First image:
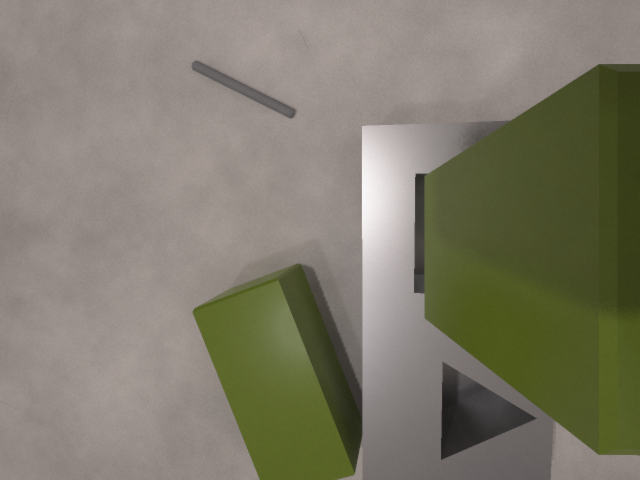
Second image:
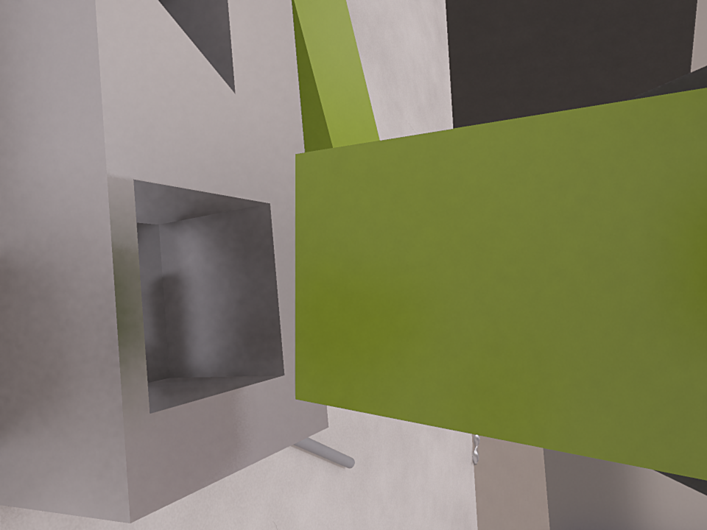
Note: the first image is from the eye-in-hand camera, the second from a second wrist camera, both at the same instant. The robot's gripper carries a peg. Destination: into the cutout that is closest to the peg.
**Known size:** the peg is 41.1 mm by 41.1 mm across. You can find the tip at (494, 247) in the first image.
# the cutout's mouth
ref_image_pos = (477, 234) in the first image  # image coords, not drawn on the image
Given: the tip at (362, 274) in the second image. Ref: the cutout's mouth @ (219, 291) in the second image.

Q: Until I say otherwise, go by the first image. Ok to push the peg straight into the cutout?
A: Not yet. Tilt the peg's tail end 10 deg left and 6 deg down in the image, pivoting on its tip. Then push it straight in.
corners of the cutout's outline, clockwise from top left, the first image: (415, 173), (545, 171), (540, 296), (413, 293)
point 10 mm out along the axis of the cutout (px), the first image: (481, 237)
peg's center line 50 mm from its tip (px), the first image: (592, 251)
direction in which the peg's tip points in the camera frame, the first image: [0.01, 0.00, 1.00]
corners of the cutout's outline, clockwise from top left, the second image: (133, 179), (270, 203), (284, 375), (149, 413)
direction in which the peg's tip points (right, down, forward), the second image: [-0.79, 0.00, 0.61]
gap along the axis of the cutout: 36.3 mm
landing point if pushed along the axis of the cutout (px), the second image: (219, 290)
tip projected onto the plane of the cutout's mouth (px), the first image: (477, 235)
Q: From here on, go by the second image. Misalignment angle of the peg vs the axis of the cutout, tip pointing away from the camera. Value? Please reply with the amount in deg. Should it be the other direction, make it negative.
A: +10
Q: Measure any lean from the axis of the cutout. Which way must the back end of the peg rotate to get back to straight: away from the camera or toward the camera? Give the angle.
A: Away from the camera, 10°
